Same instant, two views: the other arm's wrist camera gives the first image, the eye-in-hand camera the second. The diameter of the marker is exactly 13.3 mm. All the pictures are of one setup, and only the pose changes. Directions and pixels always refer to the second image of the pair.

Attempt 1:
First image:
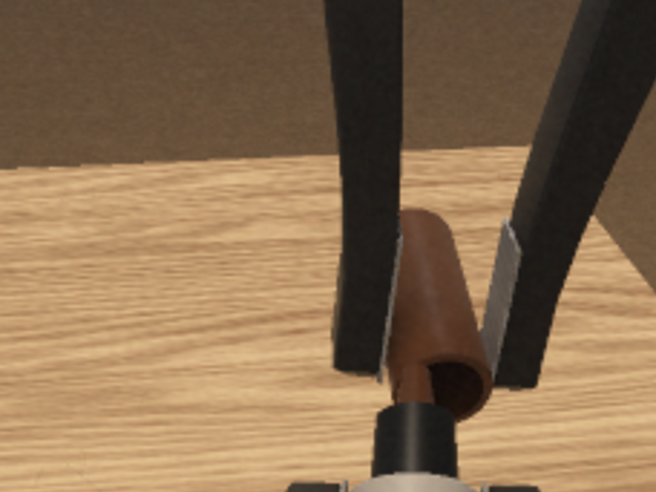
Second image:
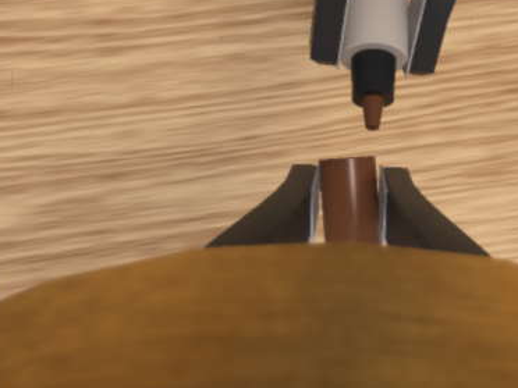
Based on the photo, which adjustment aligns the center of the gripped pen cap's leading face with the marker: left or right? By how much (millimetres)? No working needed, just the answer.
Right, 7 mm

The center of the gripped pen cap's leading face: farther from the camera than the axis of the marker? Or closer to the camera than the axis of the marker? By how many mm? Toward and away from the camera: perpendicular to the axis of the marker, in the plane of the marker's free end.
Farther, 14 mm

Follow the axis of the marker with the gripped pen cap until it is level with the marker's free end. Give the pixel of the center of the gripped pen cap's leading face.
(347, 144)

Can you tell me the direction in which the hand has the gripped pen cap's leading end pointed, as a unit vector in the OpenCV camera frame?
[-0.07, -1.00, -0.04]

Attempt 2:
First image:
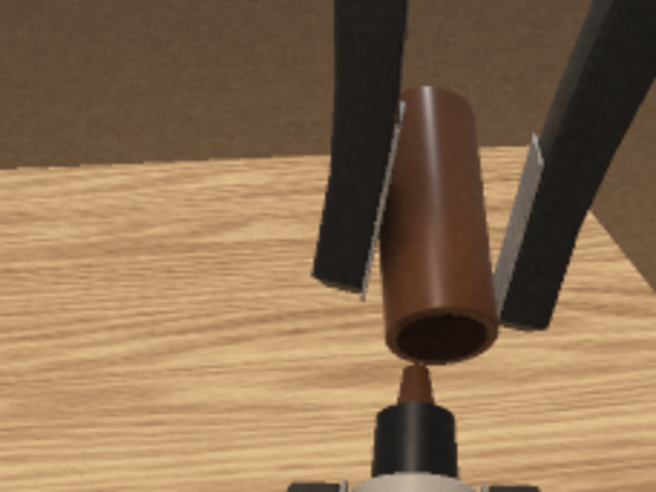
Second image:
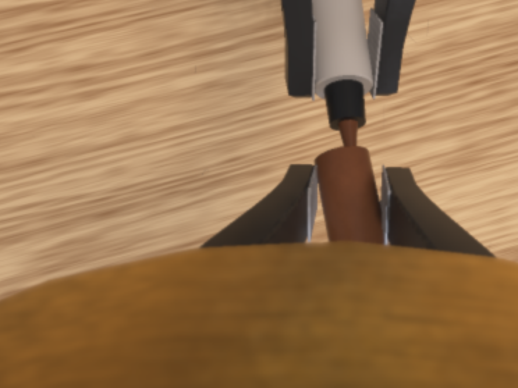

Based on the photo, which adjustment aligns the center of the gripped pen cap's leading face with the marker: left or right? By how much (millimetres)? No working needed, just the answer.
Right, 3 mm

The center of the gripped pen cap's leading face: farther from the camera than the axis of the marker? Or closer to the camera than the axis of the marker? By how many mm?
Closer, 4 mm

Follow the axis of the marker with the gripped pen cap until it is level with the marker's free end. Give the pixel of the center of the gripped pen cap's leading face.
(340, 145)

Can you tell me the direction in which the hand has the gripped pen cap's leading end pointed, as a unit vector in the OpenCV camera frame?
[-0.19, -0.94, 0.28]

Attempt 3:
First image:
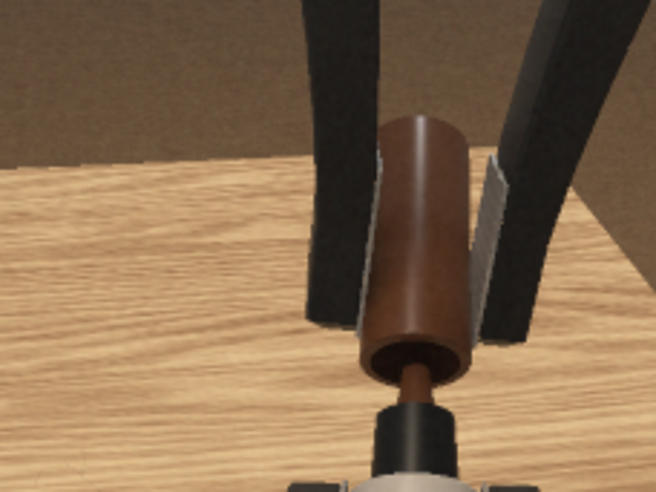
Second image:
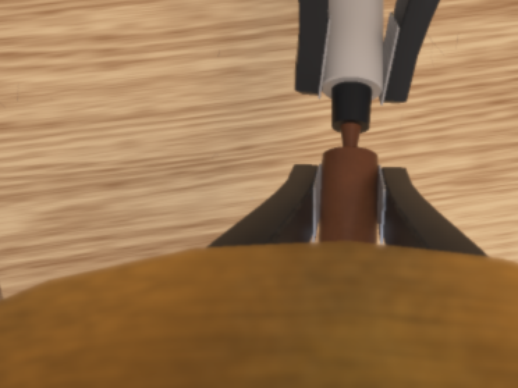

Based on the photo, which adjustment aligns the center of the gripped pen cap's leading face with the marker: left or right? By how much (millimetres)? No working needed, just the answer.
0 mm

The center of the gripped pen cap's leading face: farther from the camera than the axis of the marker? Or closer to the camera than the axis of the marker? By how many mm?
0 mm

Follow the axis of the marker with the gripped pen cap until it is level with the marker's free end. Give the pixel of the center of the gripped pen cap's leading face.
(350, 152)

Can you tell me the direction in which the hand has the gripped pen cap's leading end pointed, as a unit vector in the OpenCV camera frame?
[0.03, -0.96, 0.29]

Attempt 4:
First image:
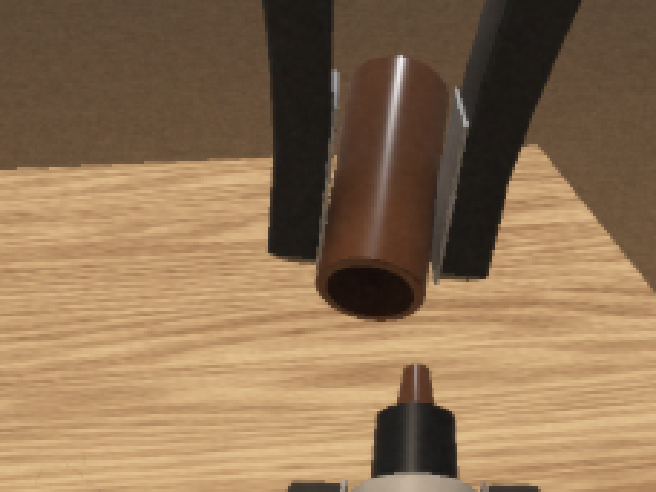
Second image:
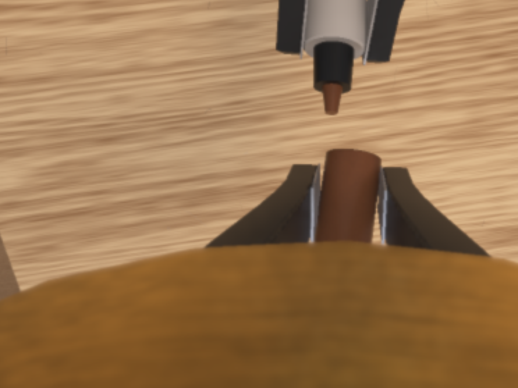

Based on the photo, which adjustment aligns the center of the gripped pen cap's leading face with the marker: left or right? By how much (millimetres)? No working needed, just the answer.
Left, 7 mm

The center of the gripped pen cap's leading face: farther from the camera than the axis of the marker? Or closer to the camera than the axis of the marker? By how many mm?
0 mm

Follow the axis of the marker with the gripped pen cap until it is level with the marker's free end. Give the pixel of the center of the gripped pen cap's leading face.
(355, 114)

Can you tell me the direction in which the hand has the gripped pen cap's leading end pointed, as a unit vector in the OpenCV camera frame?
[0.13, -0.97, 0.20]
